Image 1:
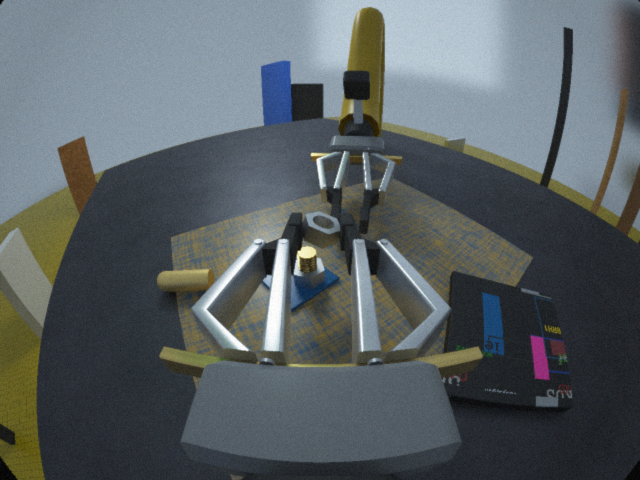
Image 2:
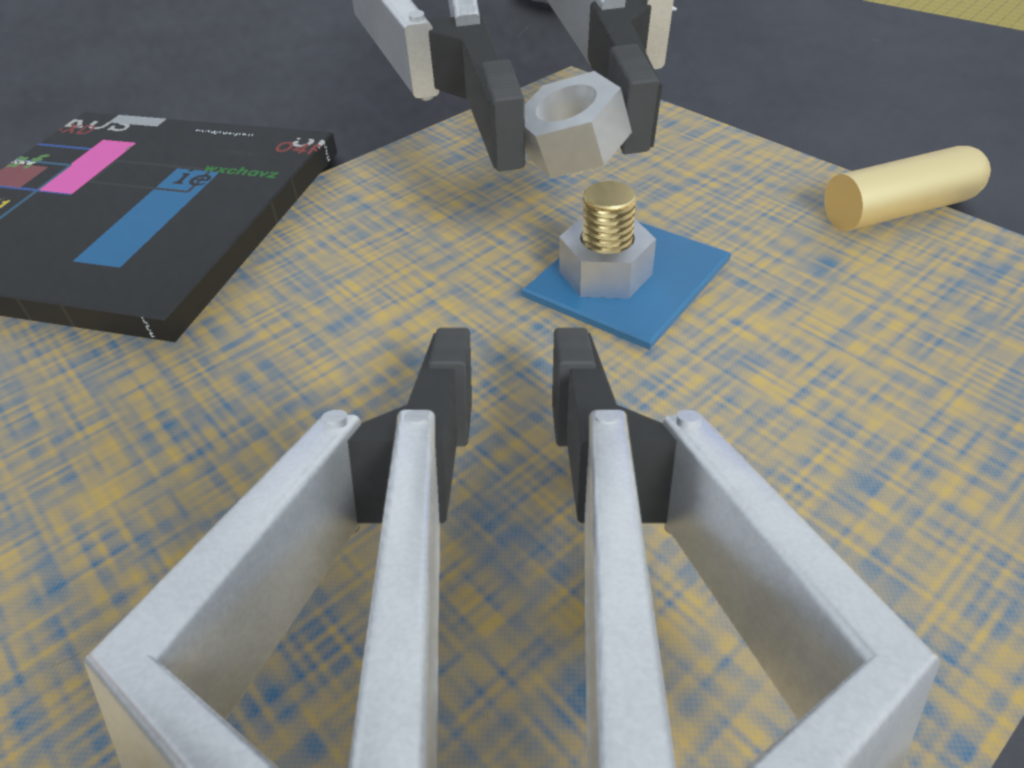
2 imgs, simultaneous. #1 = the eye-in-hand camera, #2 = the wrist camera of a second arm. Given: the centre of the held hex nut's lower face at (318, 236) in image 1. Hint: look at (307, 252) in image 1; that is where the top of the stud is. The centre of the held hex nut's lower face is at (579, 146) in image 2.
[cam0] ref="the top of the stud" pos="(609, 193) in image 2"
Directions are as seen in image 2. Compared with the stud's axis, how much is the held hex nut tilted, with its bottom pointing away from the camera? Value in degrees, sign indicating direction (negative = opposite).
+5
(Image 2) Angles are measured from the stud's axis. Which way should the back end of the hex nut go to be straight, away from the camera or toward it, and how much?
Away from the camera, 5 degrees.
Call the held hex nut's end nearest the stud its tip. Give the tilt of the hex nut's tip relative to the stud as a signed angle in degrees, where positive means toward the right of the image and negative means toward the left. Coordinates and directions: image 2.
+16°
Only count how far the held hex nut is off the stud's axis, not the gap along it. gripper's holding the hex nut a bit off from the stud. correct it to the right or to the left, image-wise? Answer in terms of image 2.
to the right
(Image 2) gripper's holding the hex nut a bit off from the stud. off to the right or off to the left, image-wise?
to the left
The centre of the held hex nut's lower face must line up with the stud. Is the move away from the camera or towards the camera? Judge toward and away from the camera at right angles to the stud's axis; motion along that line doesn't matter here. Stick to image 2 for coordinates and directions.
away
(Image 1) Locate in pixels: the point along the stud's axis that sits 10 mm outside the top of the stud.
(306, 242)
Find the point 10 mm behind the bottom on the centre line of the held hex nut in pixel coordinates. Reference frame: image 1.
(322, 225)
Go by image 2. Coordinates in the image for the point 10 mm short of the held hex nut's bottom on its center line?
(569, 114)
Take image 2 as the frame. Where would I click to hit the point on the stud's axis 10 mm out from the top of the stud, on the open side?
(611, 162)
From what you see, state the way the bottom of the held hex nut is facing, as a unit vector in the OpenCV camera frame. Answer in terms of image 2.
[0.33, 0.63, 0.70]
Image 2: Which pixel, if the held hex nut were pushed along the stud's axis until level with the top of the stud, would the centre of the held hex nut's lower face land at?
(578, 196)
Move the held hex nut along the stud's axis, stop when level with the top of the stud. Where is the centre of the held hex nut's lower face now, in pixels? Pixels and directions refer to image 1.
(318, 252)
